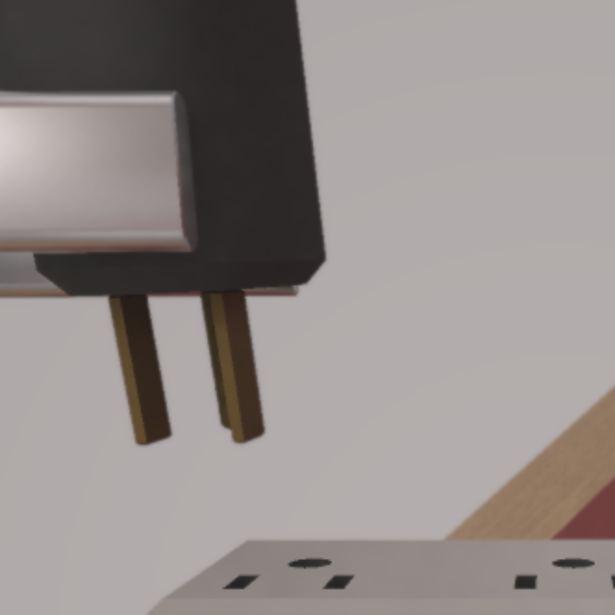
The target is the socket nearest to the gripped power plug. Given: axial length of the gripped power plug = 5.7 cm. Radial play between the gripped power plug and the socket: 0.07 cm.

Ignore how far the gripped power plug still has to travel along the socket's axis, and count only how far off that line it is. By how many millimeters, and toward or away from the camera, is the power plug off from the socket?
3.0 mm away from the camera.
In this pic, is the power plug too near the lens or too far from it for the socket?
Too far
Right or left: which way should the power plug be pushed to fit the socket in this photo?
It should be pushed to the right.
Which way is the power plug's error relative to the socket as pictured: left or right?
Left
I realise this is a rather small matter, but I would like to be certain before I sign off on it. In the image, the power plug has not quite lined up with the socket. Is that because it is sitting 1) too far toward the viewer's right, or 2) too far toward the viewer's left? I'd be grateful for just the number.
2
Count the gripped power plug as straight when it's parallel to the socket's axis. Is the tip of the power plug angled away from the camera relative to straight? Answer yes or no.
yes
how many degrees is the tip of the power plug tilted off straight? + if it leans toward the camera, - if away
-2°
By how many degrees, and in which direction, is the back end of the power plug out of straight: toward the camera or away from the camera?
2°, toward the camera
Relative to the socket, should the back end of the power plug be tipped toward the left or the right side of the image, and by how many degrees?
Toward the right side, 3 degrees
